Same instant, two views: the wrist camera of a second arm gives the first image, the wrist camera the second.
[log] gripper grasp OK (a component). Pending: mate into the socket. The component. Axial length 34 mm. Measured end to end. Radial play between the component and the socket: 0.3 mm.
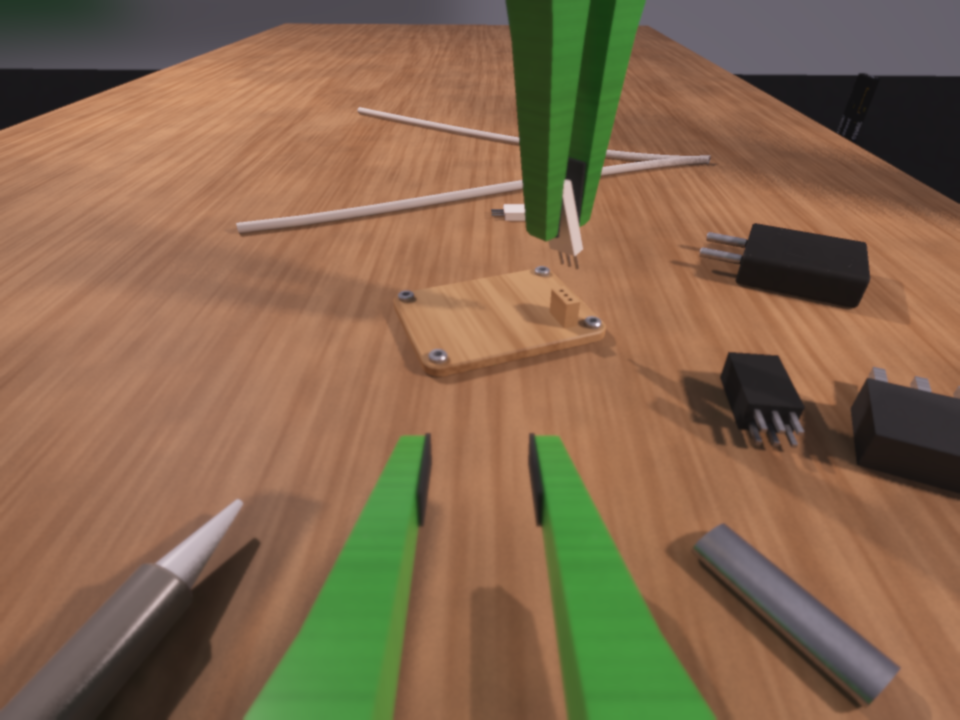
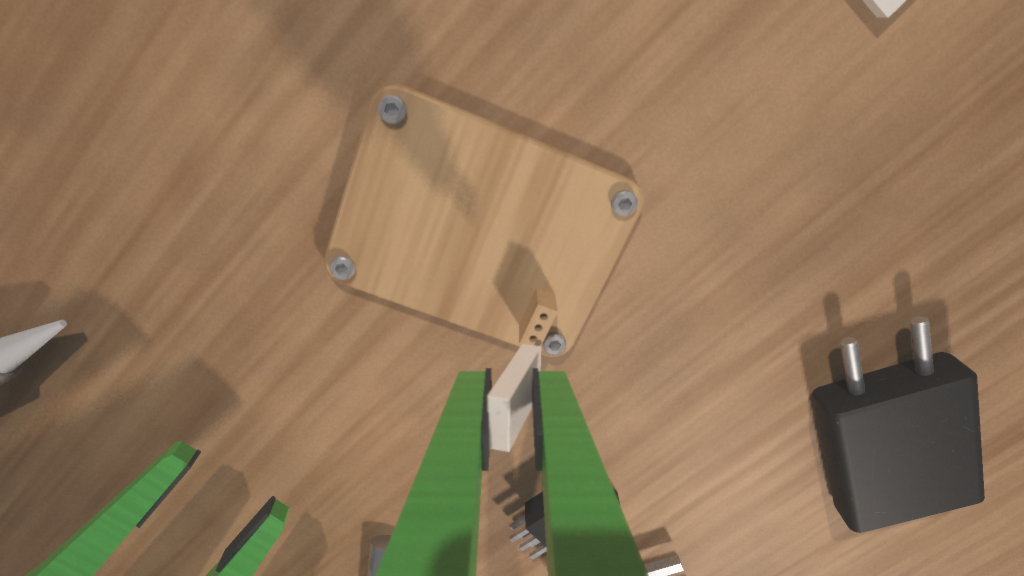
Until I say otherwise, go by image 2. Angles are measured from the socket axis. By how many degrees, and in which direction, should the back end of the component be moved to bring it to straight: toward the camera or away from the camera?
8.0°, away from the camera
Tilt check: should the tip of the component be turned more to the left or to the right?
left
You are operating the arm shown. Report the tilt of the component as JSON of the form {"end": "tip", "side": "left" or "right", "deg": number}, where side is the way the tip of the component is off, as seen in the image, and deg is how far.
{"end": "tip", "side": "right", "deg": 15.1}
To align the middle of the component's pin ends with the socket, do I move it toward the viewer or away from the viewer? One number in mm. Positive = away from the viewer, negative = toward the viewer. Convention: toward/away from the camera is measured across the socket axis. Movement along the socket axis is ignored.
-0.7
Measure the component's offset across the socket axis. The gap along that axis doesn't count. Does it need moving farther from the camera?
No.
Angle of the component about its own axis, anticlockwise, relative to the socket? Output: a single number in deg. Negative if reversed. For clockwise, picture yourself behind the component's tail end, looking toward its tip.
22.1
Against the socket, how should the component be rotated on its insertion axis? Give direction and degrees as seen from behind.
Clockwise 22.1°
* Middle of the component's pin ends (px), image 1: [569, 265]
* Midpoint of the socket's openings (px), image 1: [565, 295]
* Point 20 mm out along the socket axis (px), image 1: [570, 246]
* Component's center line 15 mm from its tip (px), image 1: [562, 230]
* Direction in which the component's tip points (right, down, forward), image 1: [0.27, 0.70, 0.66]
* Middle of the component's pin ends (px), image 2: [538, 355]
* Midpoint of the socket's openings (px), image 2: [538, 328]
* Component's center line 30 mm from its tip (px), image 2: [503, 415]
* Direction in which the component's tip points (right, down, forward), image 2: [0.27, -0.30, 0.92]
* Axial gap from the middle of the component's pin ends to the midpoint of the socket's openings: 12.6 mm
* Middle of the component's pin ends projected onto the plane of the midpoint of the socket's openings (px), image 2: [536, 330]
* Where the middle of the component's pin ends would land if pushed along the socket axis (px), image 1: [566, 296]
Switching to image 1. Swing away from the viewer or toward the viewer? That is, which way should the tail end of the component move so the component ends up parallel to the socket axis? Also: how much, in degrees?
Away, 8.9 deg
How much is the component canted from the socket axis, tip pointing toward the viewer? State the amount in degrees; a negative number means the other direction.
-8.9
